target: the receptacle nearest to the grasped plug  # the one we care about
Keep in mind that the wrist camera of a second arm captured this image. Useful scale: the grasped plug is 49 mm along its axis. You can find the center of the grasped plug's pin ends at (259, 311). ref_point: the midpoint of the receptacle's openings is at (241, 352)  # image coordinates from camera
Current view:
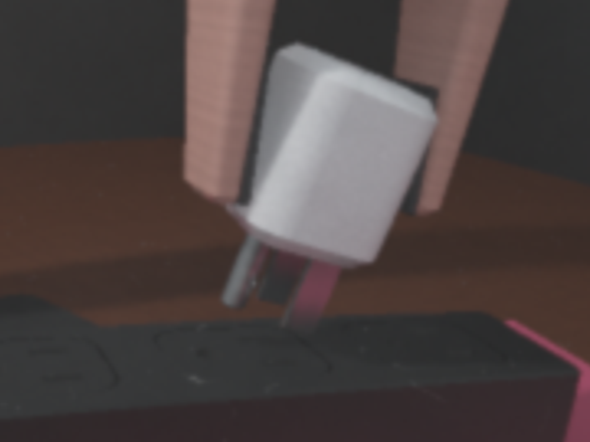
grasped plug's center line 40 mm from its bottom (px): (343, 115)
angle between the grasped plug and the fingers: 14 degrees
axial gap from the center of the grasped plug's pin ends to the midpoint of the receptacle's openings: 6 mm
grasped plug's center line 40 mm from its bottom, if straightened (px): (281, 99)
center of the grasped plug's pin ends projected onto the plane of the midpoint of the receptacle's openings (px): (256, 343)
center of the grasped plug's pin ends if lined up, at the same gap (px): (244, 319)
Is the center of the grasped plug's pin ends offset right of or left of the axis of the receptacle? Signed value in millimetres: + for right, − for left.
3
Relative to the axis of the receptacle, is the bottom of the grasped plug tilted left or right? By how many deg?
left, 16 degrees
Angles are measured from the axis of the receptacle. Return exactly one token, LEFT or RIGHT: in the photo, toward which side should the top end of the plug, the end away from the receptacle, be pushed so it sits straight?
LEFT
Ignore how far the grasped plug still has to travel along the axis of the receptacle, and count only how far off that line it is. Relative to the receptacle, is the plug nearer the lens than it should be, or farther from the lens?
Farther
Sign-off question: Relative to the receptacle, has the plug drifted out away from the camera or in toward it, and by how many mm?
Out away from the camera, 6 mm
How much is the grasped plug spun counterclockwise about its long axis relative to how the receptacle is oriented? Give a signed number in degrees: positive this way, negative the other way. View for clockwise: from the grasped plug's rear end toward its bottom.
1
